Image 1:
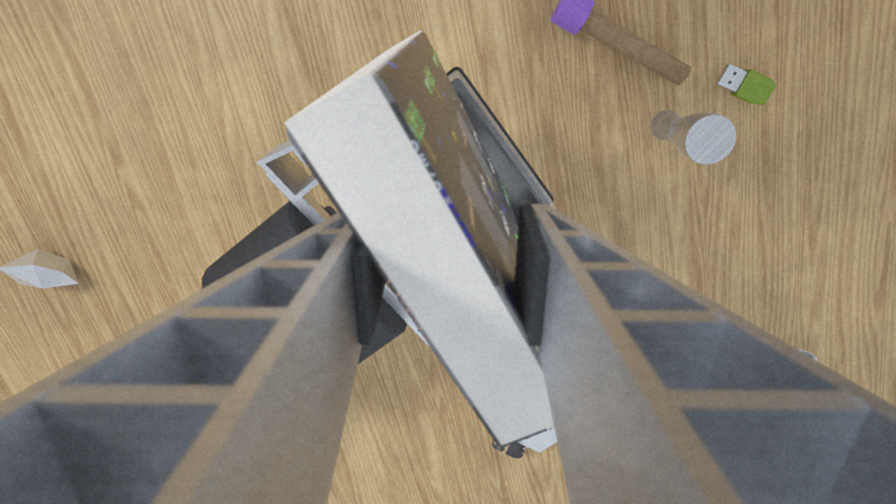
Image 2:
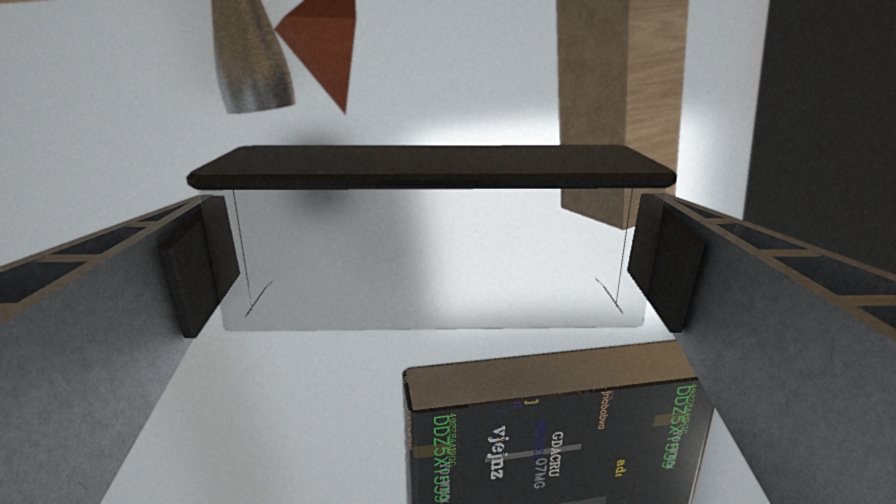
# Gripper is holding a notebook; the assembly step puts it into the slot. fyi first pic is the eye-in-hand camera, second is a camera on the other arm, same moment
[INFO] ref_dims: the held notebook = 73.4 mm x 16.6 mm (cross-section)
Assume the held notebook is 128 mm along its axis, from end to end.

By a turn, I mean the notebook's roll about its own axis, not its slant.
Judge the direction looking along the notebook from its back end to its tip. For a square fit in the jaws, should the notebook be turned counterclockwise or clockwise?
Clockwise

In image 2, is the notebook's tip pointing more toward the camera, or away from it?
Toward
